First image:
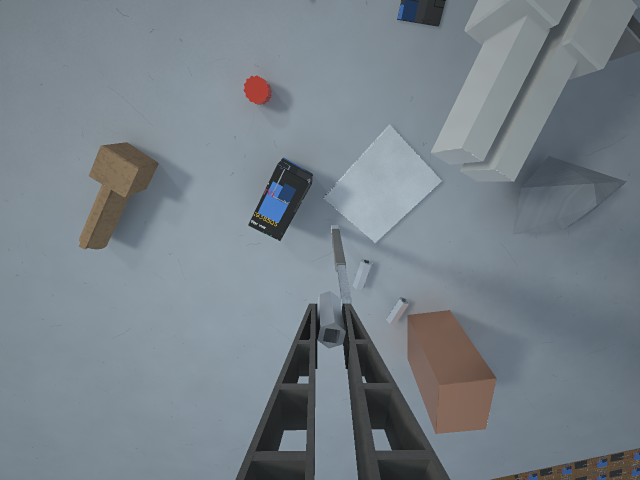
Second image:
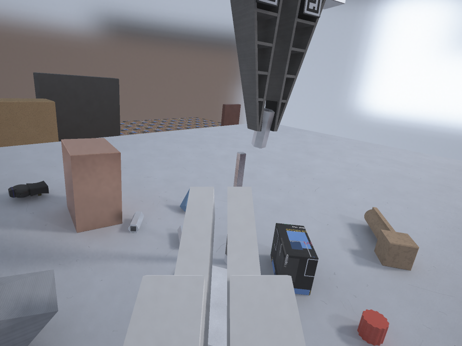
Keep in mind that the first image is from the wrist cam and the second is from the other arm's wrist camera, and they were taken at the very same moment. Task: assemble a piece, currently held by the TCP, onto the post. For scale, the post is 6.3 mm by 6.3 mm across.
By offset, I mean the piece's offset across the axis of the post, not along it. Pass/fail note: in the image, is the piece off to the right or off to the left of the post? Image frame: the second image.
Off to the right
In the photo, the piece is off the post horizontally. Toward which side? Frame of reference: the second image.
The right side
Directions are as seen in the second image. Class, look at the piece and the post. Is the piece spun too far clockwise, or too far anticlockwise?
clockwise
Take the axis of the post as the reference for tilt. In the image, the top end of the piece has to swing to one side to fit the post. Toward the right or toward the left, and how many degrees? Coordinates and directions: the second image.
Toward the left, 6°
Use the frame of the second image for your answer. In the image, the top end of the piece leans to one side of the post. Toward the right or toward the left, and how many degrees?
Toward the right, 6°
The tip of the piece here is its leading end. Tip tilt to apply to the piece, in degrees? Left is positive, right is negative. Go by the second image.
-6°
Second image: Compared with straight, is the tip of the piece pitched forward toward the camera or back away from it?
The tip is pitched back away from the camera.
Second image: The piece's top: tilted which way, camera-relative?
Toward the camera.
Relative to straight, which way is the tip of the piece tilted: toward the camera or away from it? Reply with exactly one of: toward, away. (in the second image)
away
